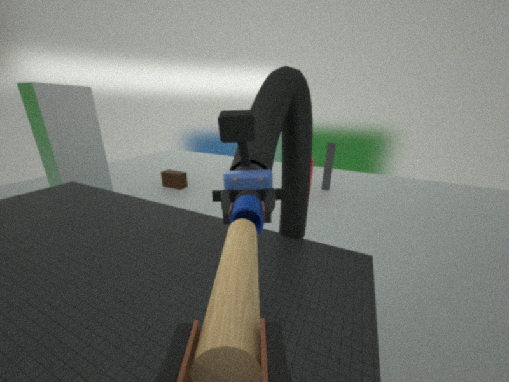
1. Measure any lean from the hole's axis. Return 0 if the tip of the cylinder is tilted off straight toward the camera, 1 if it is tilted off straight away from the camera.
1
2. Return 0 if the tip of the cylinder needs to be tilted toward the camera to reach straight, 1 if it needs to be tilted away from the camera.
0
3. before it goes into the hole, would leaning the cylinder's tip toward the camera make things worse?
no
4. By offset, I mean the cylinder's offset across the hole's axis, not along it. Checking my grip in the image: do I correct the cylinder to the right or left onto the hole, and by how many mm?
Right, 3.3 mm
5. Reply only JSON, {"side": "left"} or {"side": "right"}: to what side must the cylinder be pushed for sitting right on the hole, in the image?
{"side": "right"}
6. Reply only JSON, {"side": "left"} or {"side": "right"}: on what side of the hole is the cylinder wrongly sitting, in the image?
{"side": "left"}
